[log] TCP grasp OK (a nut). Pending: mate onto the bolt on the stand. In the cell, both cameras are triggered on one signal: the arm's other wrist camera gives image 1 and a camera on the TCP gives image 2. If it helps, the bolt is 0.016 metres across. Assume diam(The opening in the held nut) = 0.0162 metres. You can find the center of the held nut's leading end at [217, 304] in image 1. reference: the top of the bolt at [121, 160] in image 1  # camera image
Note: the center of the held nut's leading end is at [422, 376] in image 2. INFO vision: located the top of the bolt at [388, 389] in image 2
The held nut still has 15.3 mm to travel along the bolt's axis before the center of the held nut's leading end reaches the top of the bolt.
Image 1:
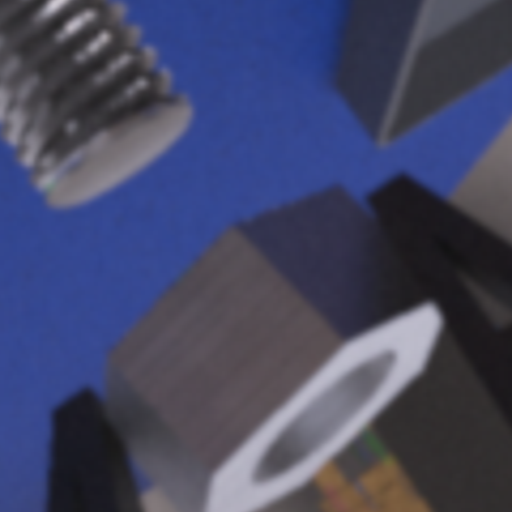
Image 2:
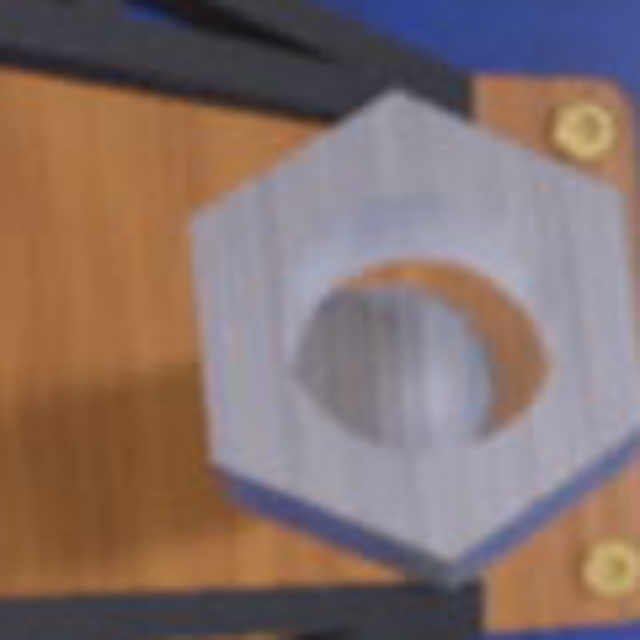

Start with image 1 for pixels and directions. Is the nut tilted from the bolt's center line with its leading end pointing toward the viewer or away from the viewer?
away

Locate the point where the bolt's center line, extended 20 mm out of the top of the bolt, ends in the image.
[248, 348]

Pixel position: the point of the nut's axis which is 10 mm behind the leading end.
[295, 387]

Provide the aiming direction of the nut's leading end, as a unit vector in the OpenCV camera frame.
[-0.61, -0.68, 0.41]

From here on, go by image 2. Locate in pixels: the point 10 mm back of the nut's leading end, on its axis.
[423, 337]

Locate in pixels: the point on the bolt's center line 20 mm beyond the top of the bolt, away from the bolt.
[433, 369]

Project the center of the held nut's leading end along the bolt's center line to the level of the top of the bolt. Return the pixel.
[388, 390]

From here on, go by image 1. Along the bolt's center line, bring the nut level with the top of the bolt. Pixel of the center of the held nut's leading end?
[120, 160]

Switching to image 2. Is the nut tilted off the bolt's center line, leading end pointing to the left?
no

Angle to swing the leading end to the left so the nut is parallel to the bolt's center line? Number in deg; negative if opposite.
9
